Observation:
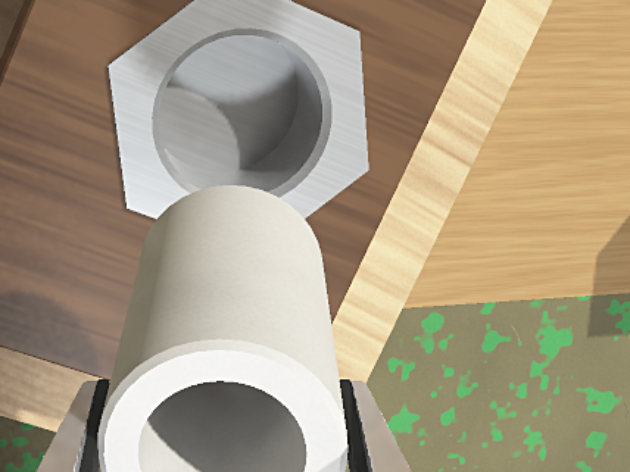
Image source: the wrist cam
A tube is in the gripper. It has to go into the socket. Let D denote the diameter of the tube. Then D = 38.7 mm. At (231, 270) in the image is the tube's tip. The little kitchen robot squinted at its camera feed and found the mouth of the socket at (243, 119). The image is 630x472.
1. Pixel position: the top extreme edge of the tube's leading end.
(231, 185)
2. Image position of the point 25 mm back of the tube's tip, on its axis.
(228, 327)
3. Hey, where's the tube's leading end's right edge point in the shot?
(322, 272)
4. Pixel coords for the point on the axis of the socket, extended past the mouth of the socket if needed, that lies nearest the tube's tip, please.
(297, 178)
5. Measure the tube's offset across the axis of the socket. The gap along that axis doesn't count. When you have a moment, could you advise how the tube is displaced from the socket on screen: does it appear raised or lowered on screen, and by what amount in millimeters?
Lowered, 20 mm
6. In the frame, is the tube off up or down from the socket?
down
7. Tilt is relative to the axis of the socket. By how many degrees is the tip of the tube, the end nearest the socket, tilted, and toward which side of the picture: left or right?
13° to the right
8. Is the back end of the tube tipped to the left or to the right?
left
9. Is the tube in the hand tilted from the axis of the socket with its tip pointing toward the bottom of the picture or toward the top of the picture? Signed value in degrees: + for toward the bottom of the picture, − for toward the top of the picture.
-4
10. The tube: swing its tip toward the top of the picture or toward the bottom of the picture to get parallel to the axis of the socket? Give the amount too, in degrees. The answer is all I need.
4° down
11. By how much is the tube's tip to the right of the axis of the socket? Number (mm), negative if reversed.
-14
